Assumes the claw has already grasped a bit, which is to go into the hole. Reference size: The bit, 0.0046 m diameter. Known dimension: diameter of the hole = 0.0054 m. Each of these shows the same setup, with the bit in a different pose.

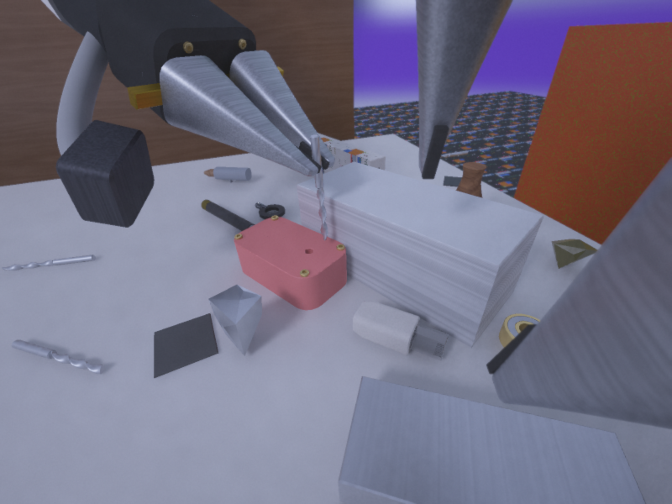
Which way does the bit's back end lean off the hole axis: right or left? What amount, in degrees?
left, 1°

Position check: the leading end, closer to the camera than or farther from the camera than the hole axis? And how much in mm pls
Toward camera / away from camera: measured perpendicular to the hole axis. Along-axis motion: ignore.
farther, 4.9 mm

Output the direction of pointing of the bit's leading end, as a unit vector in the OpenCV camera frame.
[0.07, 0.82, 0.57]

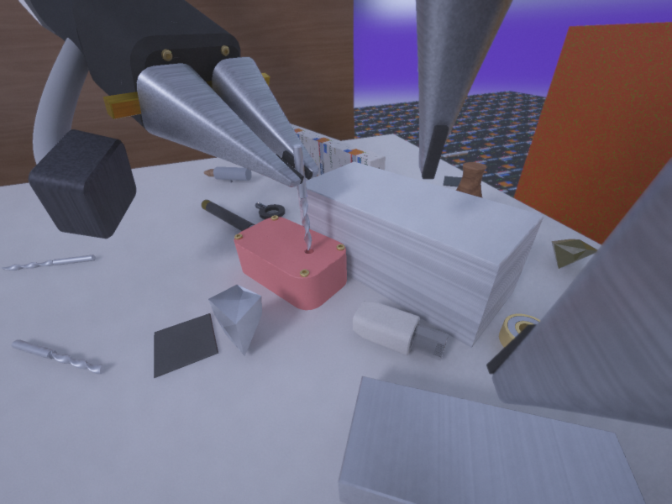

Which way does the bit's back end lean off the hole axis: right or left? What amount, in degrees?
0°

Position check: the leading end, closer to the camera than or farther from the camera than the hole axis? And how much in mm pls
0.0 mm

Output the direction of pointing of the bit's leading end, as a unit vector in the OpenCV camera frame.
[0.04, 0.81, 0.58]

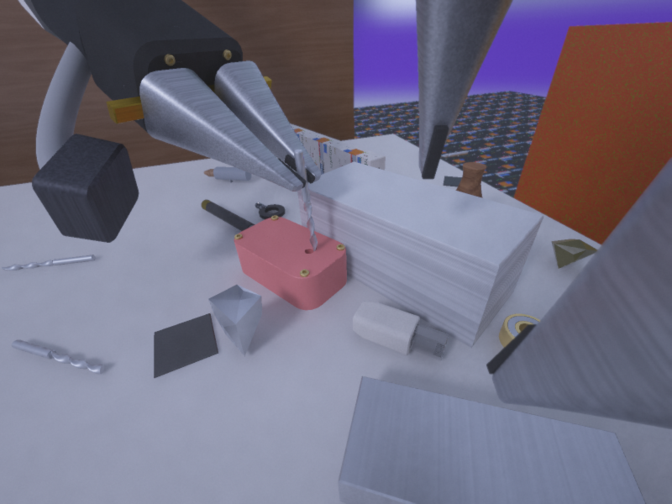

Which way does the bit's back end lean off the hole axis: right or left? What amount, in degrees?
left, 3°

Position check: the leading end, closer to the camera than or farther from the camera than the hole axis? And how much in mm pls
farther, 0.9 mm

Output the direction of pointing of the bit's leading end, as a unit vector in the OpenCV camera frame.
[0.09, 0.78, 0.62]

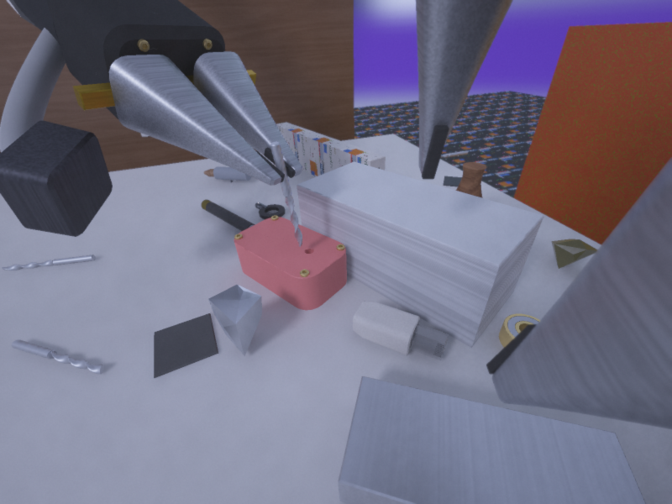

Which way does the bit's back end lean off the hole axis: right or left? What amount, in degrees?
left, 5°

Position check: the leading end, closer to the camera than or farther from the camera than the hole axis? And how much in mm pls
closer, 1.2 mm

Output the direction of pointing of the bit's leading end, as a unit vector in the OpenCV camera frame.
[0.12, 0.75, 0.65]

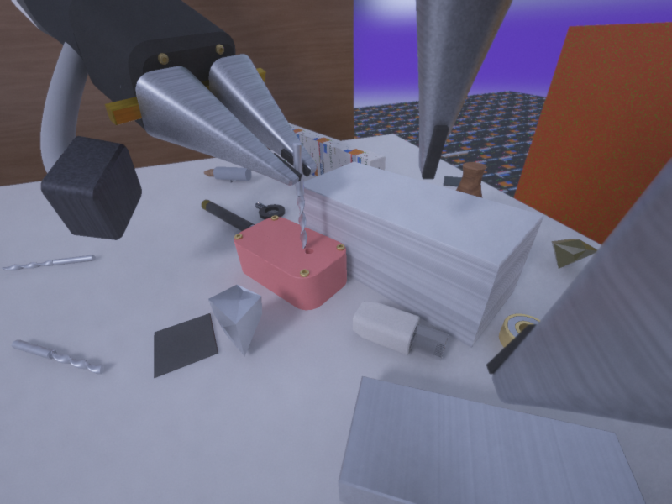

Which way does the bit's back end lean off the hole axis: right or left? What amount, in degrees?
right, 2°

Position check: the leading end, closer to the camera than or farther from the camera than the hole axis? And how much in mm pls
farther, 2.9 mm

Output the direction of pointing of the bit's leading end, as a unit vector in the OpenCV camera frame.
[0.01, 0.84, 0.54]

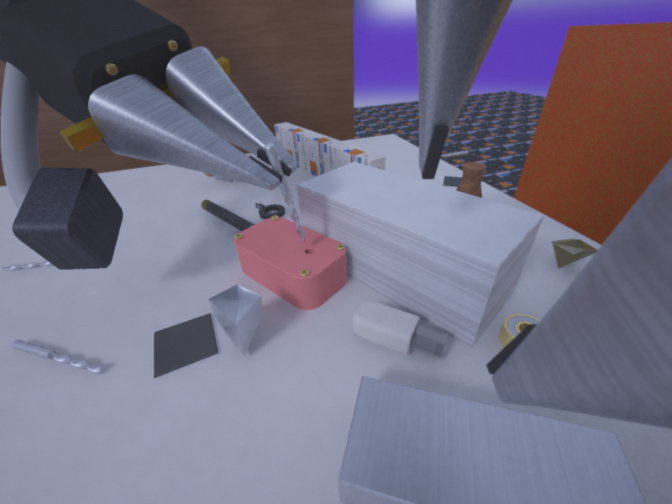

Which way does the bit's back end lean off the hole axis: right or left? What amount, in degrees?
left, 10°

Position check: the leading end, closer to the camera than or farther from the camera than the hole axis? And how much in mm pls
farther, 2.5 mm

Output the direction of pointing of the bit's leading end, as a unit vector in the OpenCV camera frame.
[0.19, 0.69, 0.70]

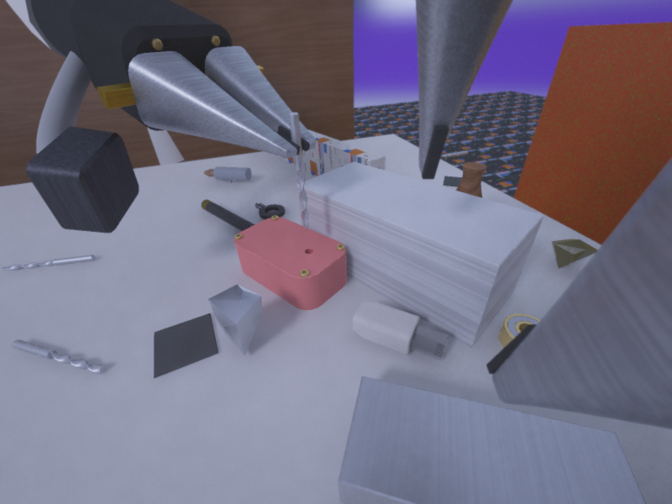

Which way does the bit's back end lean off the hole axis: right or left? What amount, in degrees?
0°

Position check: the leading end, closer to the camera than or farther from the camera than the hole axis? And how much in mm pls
farther, 2.0 mm

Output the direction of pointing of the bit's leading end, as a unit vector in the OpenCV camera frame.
[0.04, 0.81, 0.58]

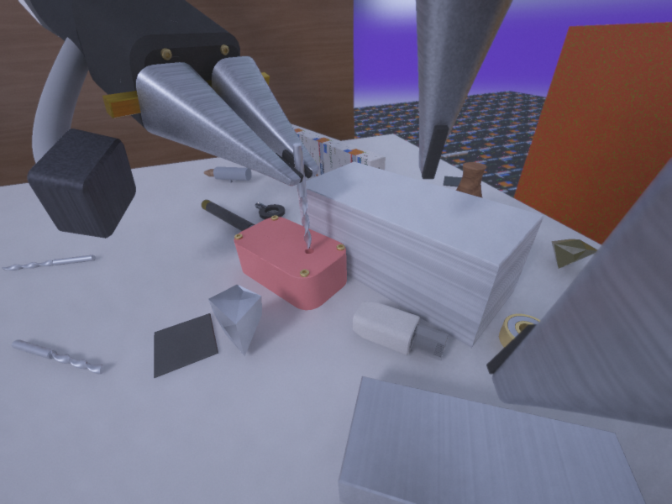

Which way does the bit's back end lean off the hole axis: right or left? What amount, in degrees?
0°

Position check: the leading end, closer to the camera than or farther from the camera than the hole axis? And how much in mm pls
farther, 0.2 mm

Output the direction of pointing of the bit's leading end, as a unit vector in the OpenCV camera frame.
[0.04, 0.81, 0.58]
